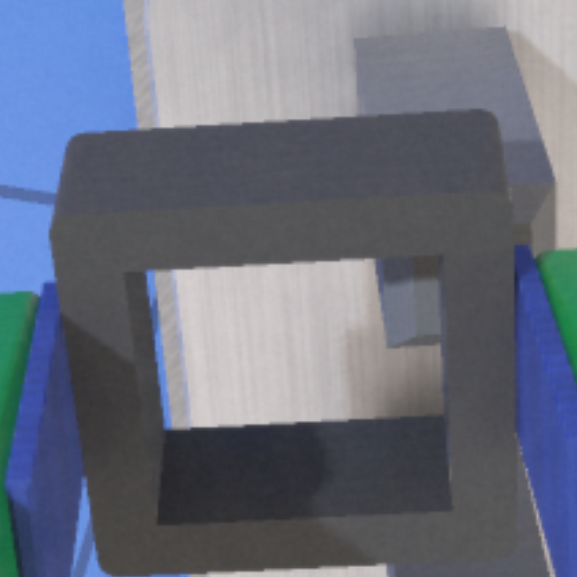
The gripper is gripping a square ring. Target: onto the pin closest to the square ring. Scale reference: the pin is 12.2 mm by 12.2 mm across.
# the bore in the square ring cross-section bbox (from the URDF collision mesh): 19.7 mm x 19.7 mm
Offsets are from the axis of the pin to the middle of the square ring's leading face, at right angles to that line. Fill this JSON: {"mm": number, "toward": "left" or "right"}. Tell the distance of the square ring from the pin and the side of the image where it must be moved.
{"mm": 12.3, "toward": "right"}
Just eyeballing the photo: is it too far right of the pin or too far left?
It's too far left.
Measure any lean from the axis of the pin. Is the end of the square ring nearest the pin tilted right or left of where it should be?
right
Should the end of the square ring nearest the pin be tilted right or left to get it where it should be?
left
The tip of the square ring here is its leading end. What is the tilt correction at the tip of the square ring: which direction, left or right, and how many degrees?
Left, 3°
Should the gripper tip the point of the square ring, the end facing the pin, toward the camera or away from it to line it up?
Away from it
